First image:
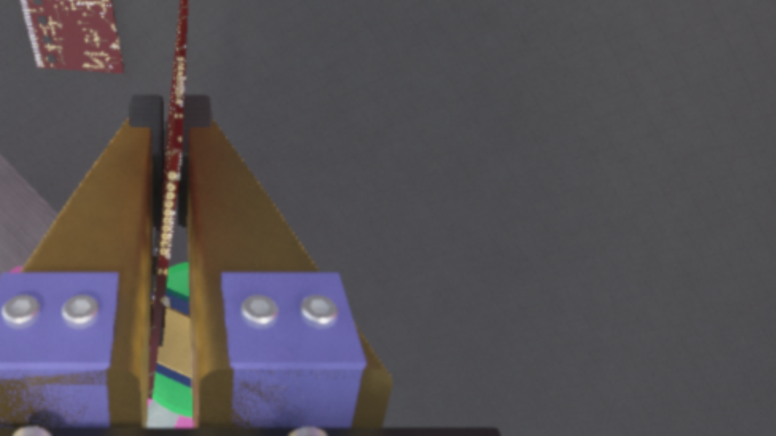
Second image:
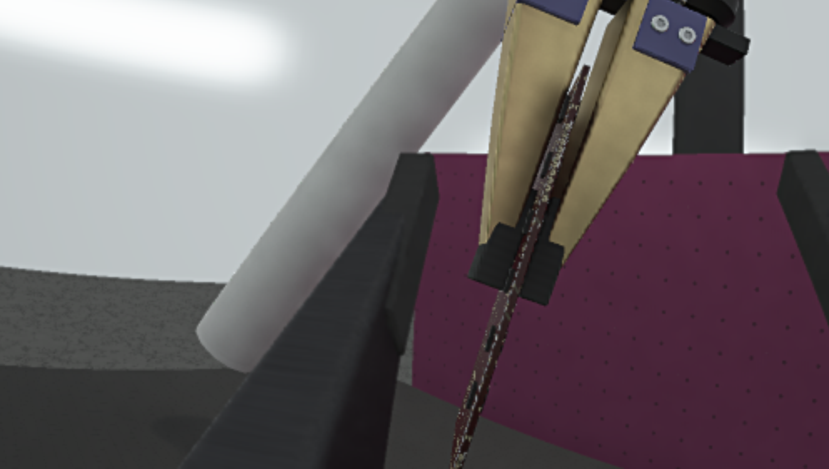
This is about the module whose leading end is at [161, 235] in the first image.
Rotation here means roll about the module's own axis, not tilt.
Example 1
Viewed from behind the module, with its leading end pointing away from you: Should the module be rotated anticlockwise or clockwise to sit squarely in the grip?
anticlockwise
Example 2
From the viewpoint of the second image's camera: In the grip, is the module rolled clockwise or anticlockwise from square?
anticlockwise
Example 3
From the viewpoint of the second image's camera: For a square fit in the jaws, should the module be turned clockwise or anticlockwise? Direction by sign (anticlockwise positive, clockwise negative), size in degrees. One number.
-2
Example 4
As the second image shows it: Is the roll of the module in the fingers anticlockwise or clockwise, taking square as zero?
anticlockwise
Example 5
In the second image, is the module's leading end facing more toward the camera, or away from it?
toward
